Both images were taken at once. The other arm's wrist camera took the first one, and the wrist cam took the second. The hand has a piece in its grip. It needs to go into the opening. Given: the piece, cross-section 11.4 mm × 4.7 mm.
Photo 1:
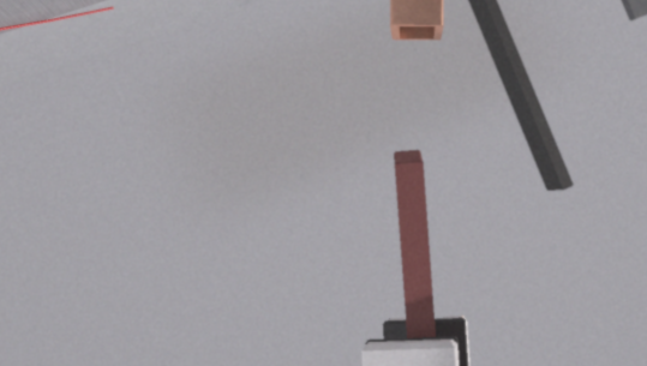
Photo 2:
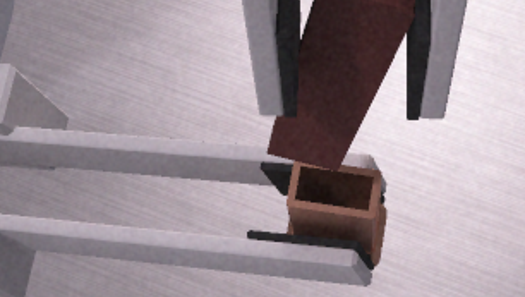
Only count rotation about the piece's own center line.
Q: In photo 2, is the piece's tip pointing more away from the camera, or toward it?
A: Away
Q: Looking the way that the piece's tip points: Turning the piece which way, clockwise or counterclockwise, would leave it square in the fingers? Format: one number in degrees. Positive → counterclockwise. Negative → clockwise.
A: 9.5
